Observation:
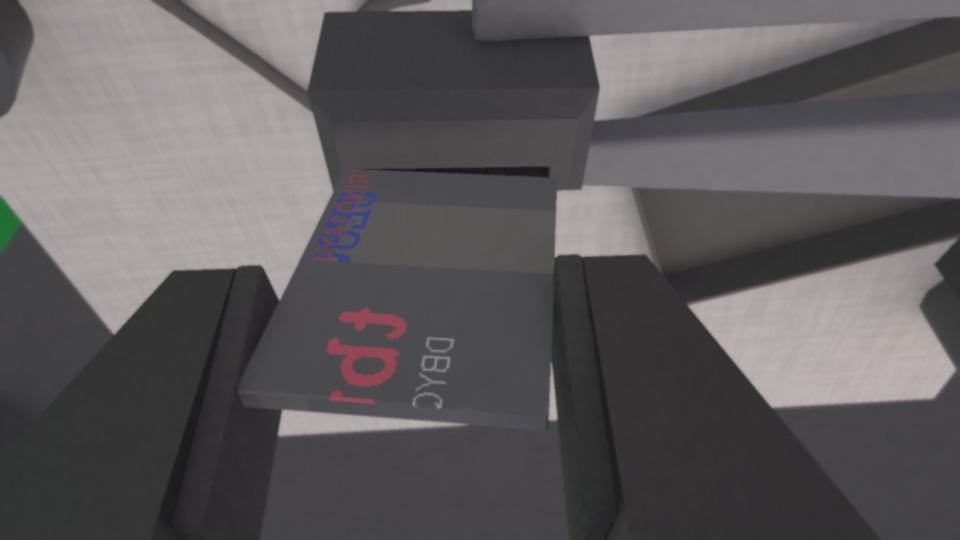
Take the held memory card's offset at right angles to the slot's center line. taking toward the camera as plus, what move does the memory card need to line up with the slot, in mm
-6.2 mm
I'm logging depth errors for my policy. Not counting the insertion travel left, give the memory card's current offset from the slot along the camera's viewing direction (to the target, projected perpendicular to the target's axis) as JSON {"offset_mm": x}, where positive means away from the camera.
{"offset_mm": -6.2}
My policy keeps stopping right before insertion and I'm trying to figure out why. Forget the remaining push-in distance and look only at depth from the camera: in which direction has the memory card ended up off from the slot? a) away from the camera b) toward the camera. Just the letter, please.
b
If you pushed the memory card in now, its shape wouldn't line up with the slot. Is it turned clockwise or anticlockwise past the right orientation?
It's turned anticlockwise past it.
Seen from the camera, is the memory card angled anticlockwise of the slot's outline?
Yes
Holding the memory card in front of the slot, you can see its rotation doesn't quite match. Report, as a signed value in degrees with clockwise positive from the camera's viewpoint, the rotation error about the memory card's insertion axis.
-2 degrees
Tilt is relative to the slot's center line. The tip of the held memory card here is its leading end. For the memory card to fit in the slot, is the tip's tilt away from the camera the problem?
Yes
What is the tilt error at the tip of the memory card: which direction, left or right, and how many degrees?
Right, 8°
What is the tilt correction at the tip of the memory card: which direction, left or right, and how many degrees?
Left, 8°
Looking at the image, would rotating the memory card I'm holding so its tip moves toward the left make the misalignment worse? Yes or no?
No
